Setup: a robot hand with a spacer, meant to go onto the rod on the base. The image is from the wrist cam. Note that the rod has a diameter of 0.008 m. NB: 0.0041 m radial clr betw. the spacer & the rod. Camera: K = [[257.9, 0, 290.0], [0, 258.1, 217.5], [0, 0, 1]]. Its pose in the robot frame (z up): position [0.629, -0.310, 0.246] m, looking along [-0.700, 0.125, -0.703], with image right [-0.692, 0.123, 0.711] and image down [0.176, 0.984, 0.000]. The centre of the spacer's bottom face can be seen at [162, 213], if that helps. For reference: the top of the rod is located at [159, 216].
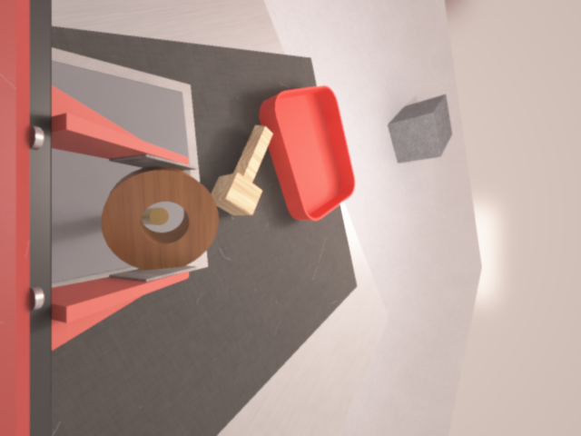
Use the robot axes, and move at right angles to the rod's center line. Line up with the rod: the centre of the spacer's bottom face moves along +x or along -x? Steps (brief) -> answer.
Move toward the bottom of the picture ≈ 1.1 mm, along [0.14, 0.99, 0.00]
Move to the far side ≈ 1.9 mm, along [-0.99, 0.14, 0.00]
x: 1.1 × 0.14 + 1.9 × -0.99 = -1.7 mm
So: -x

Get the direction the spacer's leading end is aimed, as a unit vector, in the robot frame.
[-0.29, -0.23, -0.93]

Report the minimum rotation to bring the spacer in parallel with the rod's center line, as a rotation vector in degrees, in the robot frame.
[13, -17, 0]

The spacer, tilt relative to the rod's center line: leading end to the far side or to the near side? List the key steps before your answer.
Leading end at [162, 213]
10 mm back along its center line: [165, 220]
If it were straight, that would be at [172, 213]
The difference has a component of 6.8 px to the near side
At about 2.72 px/mm, that's 6.8 / 2.72 = 2.5 mm
Its back end leans asin(2.5 / 10) = 14° that way, so its leading end points to the far side
So: Far side

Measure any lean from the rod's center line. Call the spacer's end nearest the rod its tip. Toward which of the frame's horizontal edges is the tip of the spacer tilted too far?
Toward the top edge

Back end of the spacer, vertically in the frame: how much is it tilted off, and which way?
15°, down

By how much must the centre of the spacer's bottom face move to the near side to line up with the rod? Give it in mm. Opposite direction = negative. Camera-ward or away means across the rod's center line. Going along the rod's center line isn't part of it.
-1.9

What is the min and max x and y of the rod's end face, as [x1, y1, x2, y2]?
[149, 207, 168, 225]

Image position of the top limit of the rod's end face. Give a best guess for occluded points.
[159, 207]

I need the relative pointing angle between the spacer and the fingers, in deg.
54

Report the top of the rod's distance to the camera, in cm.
12.8 cm

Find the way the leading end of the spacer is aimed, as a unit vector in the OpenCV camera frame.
[-0.49, -0.27, 0.83]

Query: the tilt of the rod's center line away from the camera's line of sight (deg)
18

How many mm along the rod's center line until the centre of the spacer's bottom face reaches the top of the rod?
9.8 mm

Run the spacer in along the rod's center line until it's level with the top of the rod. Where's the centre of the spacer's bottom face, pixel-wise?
[154, 213]
